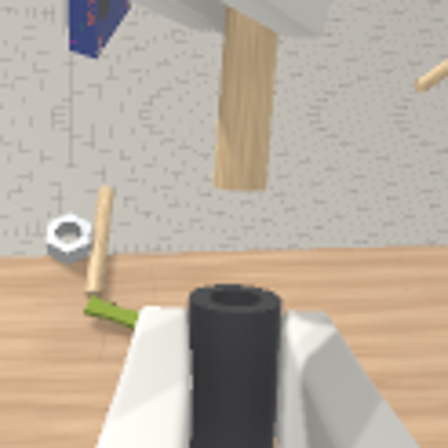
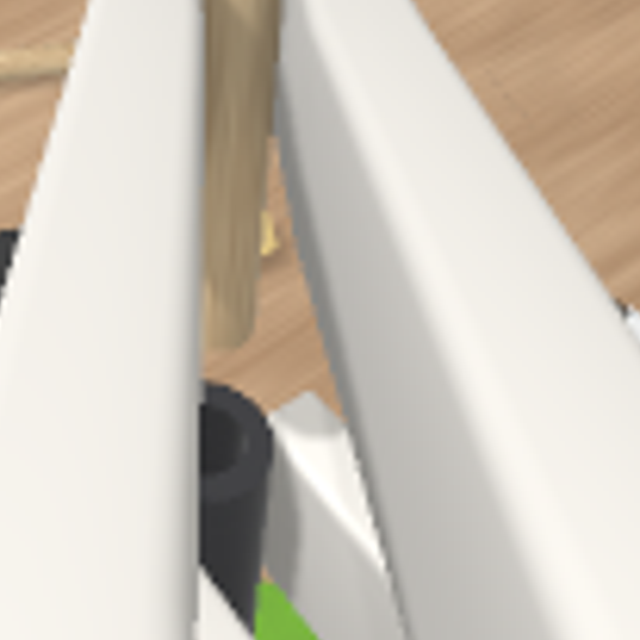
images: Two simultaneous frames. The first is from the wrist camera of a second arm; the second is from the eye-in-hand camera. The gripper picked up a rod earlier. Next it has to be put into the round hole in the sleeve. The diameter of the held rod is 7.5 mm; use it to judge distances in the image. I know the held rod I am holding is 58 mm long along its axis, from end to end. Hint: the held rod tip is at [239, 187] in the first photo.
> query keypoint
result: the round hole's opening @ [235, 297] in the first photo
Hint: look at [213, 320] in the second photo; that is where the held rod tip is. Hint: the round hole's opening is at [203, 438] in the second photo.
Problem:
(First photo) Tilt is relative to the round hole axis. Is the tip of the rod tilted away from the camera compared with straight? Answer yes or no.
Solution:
no
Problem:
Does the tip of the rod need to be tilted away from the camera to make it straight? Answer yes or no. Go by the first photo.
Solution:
yes
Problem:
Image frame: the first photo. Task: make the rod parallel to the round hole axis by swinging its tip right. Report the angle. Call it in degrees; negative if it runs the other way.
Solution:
2
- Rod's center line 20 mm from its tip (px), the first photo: [250, 43]
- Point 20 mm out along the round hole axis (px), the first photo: [241, 159]
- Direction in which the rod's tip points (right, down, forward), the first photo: [-0.06, 0.99, 0.13]
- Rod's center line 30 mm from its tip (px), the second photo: [233, 49]
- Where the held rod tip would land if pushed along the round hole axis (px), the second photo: [203, 439]
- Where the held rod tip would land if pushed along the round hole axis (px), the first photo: [235, 298]
